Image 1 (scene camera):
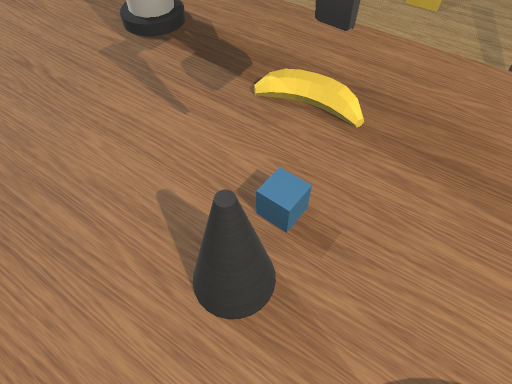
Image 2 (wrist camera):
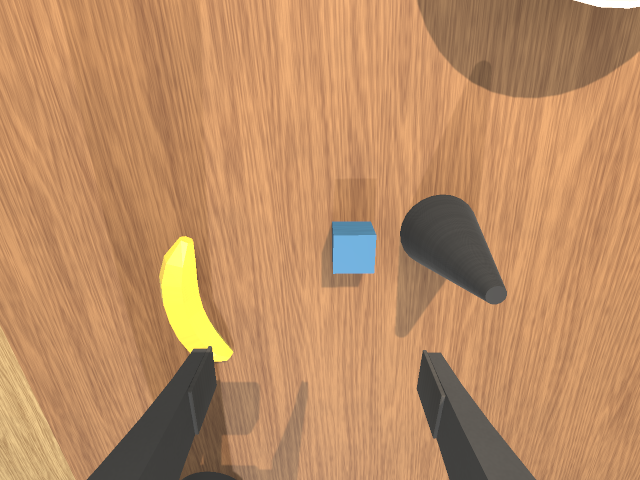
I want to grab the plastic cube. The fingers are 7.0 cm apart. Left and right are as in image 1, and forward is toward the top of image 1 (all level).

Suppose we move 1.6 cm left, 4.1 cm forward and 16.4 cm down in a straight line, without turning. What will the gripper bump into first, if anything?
The plastic cube
